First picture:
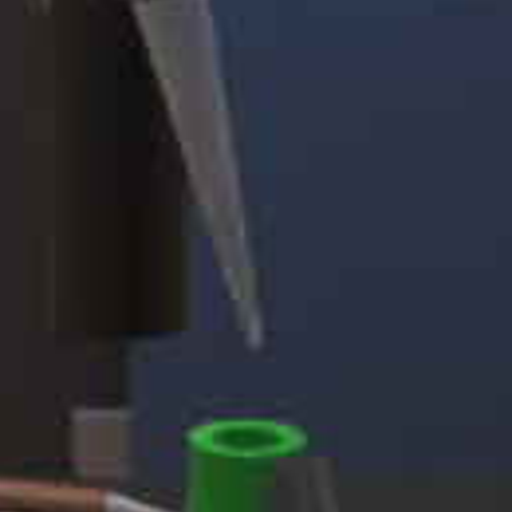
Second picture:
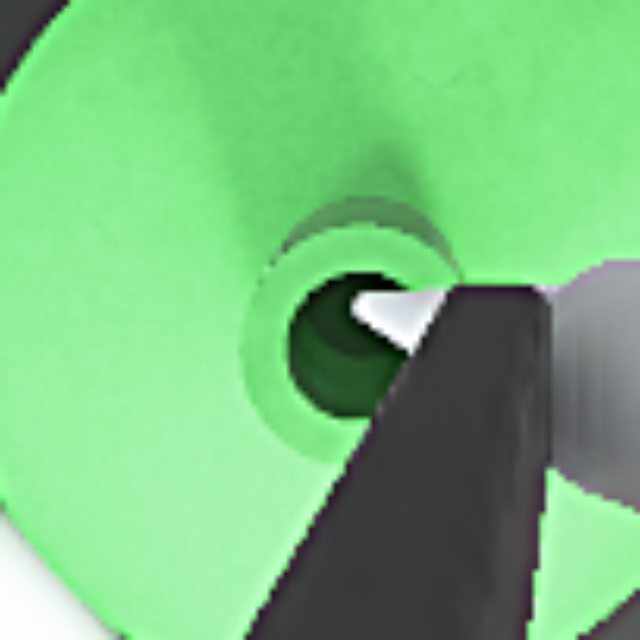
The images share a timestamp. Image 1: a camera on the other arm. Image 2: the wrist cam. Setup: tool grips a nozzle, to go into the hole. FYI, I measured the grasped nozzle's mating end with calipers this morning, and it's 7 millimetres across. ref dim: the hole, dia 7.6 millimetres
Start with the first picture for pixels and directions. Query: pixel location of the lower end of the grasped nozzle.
x=256, y=344

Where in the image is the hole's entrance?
x=247, y=437

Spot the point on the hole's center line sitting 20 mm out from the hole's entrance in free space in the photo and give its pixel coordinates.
x=251, y=249

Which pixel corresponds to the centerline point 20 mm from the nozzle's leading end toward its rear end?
x=209, y=156

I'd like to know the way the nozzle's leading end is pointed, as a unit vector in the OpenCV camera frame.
[0.26, 0.86, 0.43]

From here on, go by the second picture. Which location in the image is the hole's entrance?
x=359, y=346

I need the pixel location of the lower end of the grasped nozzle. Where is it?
x=368, y=306

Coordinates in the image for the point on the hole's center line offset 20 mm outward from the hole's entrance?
x=355, y=385

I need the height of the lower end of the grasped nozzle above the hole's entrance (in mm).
10.8 mm

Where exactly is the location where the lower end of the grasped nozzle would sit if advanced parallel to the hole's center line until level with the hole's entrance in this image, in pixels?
x=369, y=290

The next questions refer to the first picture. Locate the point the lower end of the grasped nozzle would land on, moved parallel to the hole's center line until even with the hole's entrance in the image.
x=253, y=446

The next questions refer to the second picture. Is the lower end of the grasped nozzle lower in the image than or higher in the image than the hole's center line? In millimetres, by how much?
Higher, 2.8 mm

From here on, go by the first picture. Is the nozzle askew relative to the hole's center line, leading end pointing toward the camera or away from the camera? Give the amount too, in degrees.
Away, 6.5 degrees
